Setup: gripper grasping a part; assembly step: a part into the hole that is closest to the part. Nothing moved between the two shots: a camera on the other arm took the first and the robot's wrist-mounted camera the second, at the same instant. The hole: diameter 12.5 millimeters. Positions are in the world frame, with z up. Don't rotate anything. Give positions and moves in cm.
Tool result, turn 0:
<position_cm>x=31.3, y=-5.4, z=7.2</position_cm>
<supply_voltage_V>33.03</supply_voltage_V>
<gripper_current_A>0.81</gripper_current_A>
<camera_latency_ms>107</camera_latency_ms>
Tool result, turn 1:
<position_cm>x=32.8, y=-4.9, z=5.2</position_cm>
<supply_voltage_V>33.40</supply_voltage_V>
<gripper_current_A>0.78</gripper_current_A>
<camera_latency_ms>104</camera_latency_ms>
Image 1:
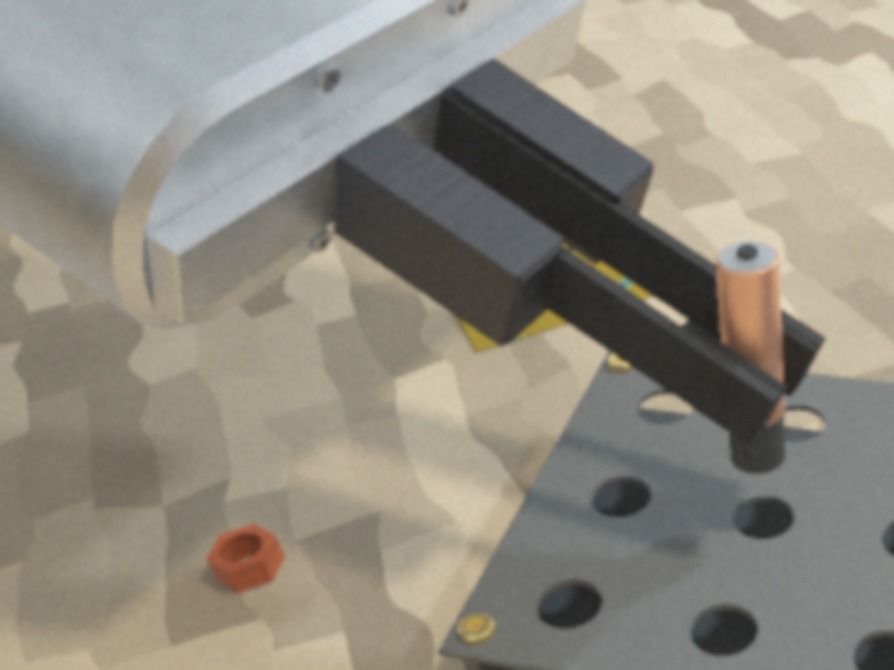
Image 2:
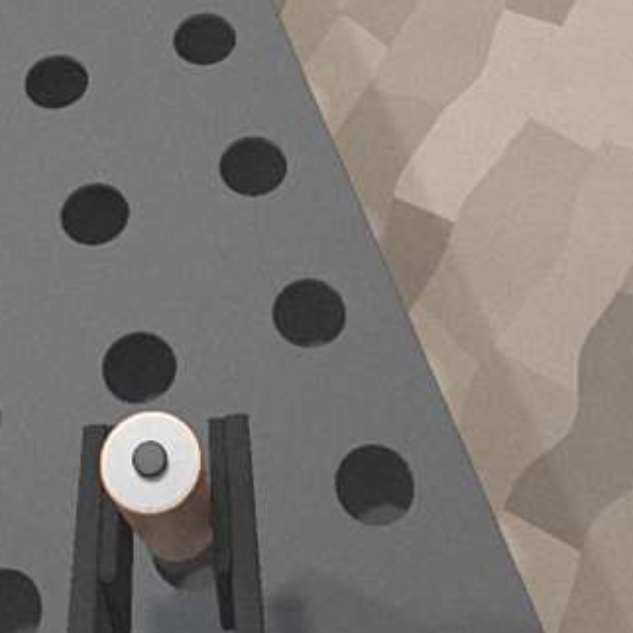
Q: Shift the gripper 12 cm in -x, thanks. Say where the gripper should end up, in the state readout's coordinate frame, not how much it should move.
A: x=20.8, y=-4.9, z=5.2
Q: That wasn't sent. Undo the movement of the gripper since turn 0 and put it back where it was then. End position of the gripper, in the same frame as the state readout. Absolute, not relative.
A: x=31.3, y=-5.4, z=7.2
